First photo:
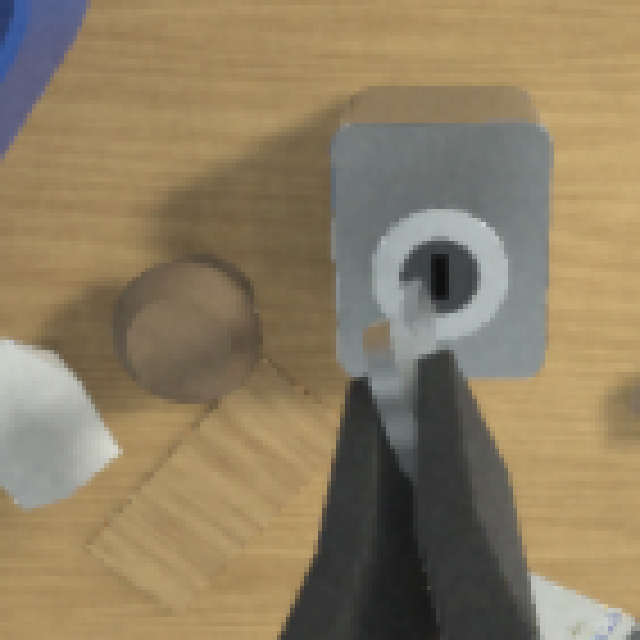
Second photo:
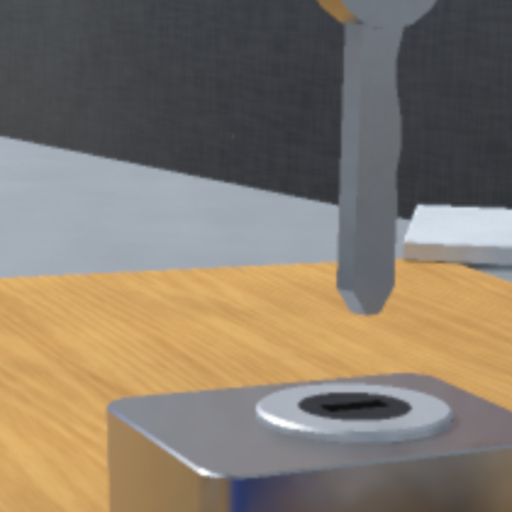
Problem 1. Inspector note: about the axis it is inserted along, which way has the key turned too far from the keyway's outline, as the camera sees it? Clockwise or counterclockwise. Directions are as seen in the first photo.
counterclockwise

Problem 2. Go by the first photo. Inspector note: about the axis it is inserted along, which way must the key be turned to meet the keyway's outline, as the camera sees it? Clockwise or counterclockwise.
clockwise

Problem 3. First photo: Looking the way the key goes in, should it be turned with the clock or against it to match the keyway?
With it

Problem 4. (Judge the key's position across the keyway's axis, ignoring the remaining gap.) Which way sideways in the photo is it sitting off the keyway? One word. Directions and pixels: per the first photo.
left

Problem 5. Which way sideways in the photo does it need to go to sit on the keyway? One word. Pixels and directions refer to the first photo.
right

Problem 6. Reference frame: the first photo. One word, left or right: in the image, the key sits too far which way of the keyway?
left
